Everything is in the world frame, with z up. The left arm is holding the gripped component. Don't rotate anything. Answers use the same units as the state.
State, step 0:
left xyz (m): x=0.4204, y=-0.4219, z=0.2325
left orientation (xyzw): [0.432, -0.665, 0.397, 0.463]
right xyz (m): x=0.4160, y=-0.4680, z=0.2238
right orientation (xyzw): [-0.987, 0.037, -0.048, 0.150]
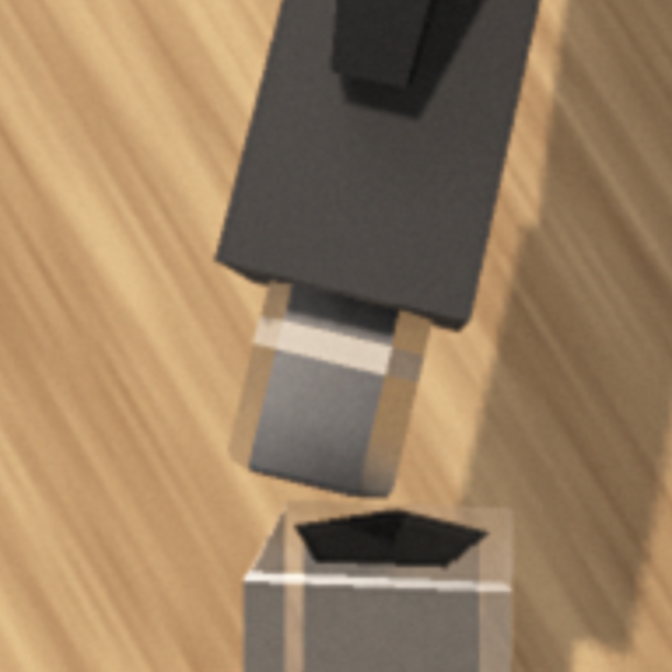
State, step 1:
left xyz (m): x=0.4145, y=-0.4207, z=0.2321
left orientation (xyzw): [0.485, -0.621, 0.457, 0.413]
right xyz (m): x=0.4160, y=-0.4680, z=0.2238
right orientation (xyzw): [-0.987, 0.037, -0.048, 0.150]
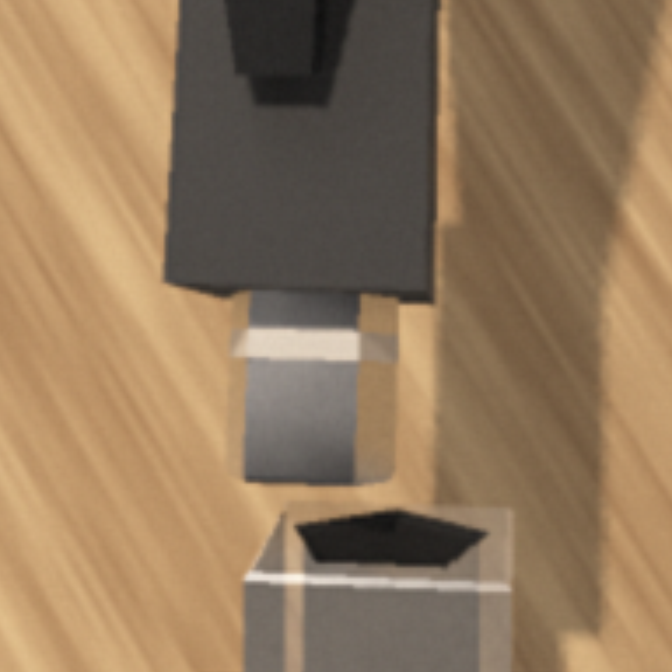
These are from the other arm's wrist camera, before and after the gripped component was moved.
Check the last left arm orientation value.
[0.485, -0.621, 0.457, 0.413]

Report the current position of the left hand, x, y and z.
x=0.4145, y=-0.4207, z=0.2321

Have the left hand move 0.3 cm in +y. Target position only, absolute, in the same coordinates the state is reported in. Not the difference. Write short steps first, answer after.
Now at x=0.4145, y=-0.4207, z=0.2321
Move by x=0.0000, y=0.0030, z=0.0000
x: 0.4145 + 0.0000 = 0.4145
y: -0.4207 + 0.0030 = -0.4177
z: 0.2321 + 0.0000 = 0.2321
Answer: x=0.4145, y=-0.4177, z=0.2321

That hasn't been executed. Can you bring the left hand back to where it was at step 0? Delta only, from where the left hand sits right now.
x=0.0059, y=-0.0012, z=0.0004
